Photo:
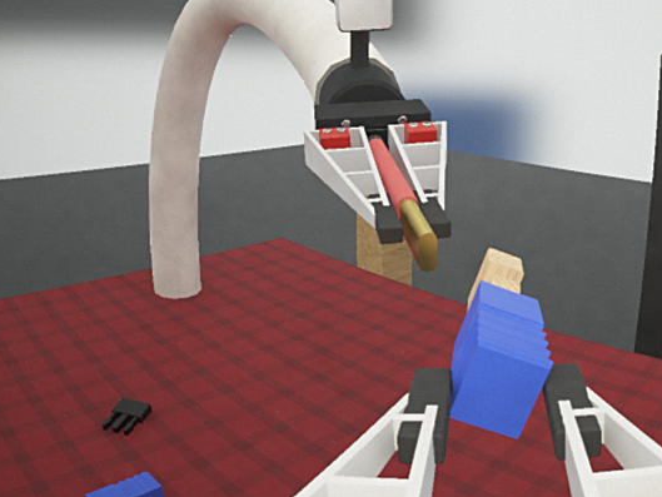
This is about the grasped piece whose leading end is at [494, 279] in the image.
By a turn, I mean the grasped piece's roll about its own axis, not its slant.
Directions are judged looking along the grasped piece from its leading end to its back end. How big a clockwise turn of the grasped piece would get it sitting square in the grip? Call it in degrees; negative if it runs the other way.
23

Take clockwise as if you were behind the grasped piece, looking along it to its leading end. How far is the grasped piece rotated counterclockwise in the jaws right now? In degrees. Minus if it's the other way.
-23

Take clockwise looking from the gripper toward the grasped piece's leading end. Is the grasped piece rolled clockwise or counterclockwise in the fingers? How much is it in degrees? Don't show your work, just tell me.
23 degrees clockwise
